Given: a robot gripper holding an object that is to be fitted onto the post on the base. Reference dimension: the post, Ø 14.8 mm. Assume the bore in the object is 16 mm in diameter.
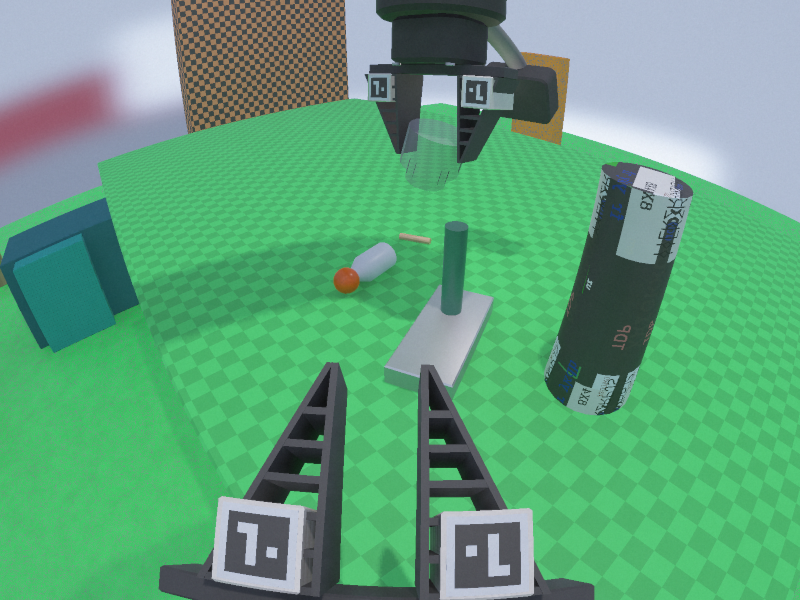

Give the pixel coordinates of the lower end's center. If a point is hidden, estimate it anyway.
[424, 180]
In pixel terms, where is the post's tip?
[456, 226]
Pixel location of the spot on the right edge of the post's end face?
[468, 226]
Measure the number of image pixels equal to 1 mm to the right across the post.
1.6
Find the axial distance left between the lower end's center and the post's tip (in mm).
27.3 mm
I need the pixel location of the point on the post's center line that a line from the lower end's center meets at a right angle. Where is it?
[458, 184]
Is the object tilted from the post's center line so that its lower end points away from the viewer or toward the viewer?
away
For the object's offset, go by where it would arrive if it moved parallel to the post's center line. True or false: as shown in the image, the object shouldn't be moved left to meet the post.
True
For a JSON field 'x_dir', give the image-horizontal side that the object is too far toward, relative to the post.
left
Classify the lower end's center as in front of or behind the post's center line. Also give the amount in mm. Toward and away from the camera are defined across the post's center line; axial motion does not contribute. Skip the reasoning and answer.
behind, 5.0 mm
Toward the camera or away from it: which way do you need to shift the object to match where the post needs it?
Toward
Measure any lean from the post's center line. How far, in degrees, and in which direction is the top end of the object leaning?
14° to the right
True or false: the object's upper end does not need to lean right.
true
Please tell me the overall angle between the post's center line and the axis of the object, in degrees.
16°
